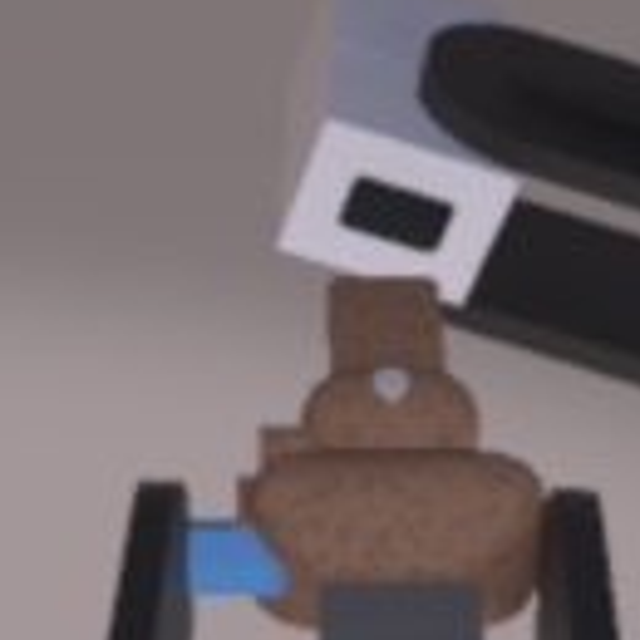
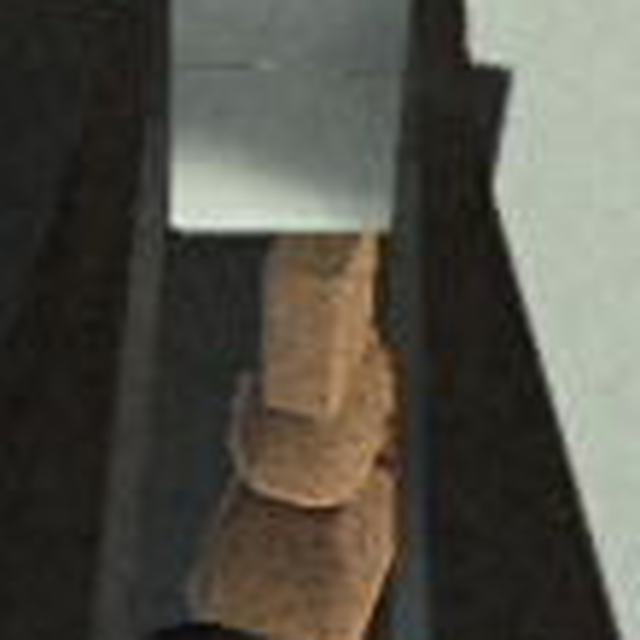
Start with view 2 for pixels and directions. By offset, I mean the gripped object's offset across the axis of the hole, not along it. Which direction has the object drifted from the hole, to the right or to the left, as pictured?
It has drifted to the right.
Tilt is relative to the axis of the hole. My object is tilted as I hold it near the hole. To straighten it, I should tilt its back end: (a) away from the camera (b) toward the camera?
a
